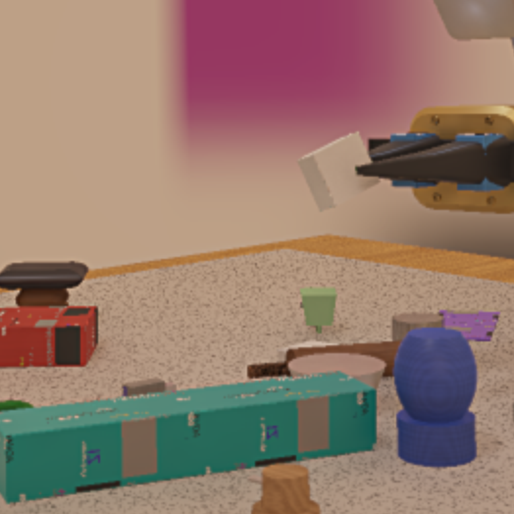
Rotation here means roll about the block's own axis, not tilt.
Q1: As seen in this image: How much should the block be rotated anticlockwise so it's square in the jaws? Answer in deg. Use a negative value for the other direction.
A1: -17
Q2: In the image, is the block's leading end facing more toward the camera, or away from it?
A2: toward
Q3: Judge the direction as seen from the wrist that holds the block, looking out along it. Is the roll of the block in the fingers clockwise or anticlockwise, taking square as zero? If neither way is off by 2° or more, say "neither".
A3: clockwise
